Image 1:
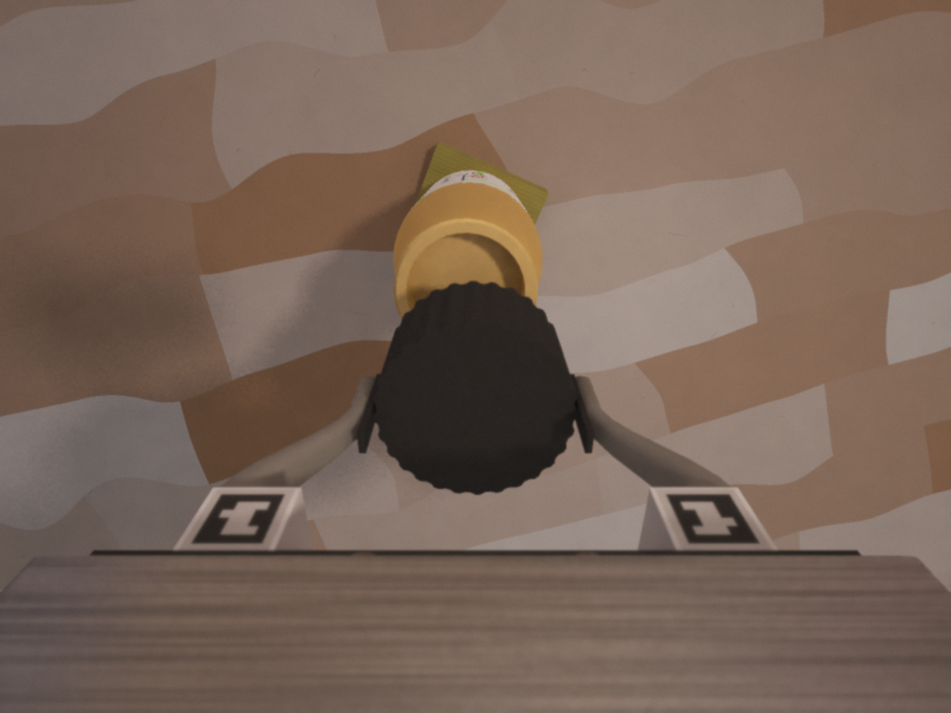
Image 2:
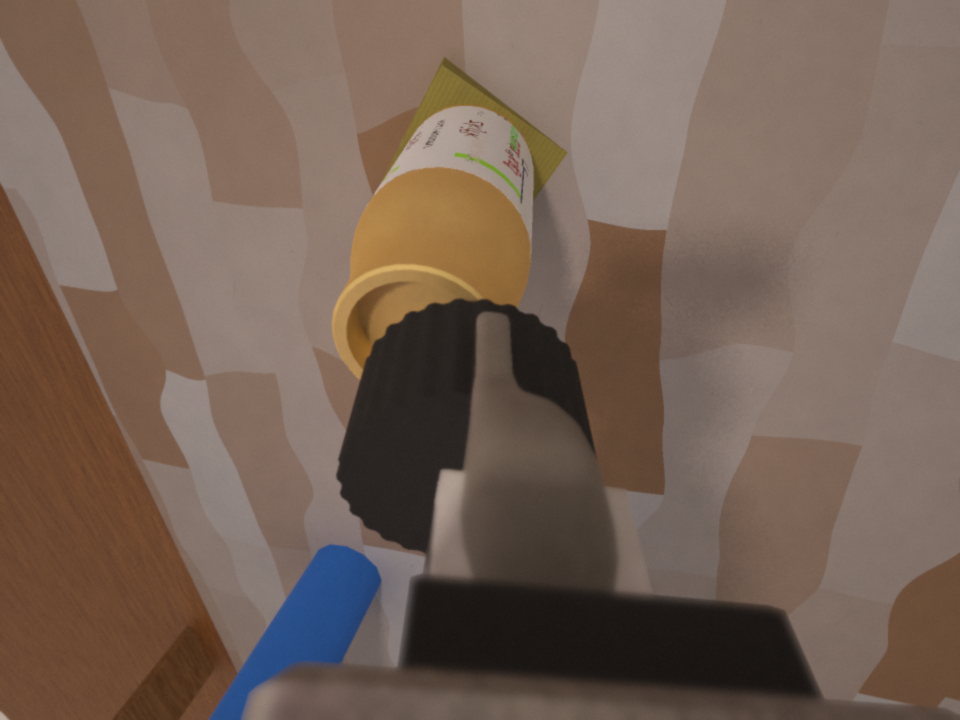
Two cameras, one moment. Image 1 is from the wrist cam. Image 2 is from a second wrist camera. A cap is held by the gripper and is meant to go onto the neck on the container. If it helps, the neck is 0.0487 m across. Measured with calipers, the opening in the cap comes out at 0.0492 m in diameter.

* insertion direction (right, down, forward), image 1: [0.00, -0.38, 0.92]
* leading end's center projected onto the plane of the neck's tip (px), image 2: (478, 345)
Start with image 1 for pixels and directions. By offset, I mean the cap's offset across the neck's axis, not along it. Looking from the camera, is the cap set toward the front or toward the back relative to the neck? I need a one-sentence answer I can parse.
It is set toward the back.
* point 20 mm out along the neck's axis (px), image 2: (401, 390)
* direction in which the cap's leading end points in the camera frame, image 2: [0.01, -0.62, 0.78]
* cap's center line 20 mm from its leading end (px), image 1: (475, 395)
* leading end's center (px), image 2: (471, 389)
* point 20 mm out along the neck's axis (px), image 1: (464, 311)
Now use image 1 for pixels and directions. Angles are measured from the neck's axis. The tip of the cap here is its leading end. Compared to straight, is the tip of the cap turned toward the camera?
Yes
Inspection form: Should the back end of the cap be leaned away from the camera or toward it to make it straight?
The back end should be leaned 5° toward the camera.
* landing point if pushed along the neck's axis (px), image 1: (475, 340)
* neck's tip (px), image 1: (465, 293)
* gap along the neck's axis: 18.8 mm
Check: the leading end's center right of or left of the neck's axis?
right
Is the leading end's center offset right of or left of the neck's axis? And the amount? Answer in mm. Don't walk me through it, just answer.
right, 3.9 mm
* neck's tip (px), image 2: (416, 343)
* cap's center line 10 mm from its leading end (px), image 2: (470, 417)
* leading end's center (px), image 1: (475, 362)
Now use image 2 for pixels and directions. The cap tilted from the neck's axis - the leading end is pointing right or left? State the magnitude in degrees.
left, 5 degrees
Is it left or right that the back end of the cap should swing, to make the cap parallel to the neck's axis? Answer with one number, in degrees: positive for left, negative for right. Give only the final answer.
5
